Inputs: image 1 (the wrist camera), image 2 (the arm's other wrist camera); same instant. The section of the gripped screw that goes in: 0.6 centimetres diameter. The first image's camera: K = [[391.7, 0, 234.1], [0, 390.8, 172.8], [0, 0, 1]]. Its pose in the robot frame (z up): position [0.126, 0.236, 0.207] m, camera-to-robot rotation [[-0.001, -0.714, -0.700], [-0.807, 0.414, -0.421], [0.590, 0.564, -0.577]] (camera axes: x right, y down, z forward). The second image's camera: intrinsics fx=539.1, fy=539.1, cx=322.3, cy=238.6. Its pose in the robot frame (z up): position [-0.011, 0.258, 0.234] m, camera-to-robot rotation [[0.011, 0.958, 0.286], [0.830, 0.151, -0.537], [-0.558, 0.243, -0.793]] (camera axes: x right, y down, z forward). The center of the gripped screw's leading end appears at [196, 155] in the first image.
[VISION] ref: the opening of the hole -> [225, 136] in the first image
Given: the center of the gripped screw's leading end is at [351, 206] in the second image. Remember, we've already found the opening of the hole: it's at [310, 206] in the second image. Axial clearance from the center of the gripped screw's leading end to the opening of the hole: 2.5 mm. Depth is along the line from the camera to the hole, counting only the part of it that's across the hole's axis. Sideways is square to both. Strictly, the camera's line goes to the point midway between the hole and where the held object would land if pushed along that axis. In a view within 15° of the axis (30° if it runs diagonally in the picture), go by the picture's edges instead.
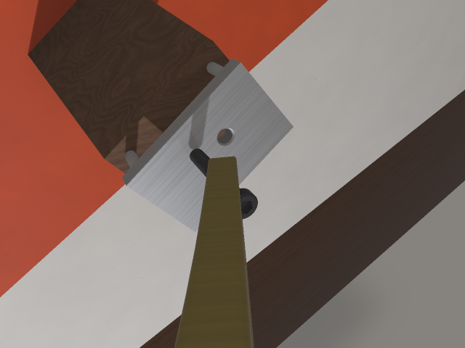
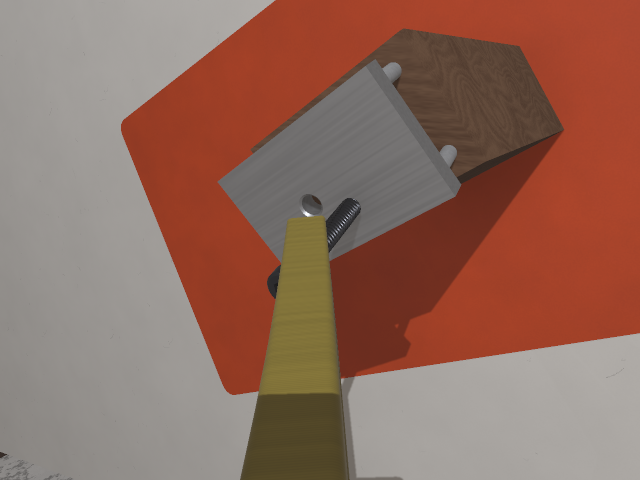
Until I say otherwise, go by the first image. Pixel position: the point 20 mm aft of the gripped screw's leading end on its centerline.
[216, 176]

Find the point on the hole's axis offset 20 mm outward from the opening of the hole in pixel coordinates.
[248, 156]

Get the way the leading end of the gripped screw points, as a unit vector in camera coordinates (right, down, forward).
[-0.44, -0.42, 0.79]

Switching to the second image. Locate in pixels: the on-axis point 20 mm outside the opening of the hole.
[279, 238]

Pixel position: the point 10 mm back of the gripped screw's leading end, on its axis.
[338, 223]

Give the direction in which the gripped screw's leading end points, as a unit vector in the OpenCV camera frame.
[0.40, -0.50, 0.77]

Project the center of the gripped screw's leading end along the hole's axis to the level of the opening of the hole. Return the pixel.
[354, 202]

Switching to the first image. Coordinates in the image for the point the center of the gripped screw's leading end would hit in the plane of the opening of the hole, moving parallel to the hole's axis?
[194, 152]

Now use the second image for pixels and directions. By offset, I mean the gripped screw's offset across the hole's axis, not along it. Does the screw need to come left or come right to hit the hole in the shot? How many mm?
Left, 9 mm

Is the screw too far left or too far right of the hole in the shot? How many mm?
Right, 9 mm

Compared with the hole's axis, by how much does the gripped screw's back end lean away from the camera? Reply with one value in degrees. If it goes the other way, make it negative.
0

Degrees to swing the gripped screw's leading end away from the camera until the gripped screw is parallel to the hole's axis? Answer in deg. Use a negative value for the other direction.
0

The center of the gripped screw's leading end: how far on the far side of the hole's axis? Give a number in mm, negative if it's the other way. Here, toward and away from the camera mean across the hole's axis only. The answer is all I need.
-12

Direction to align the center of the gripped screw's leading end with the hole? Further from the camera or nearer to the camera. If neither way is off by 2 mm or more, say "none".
further
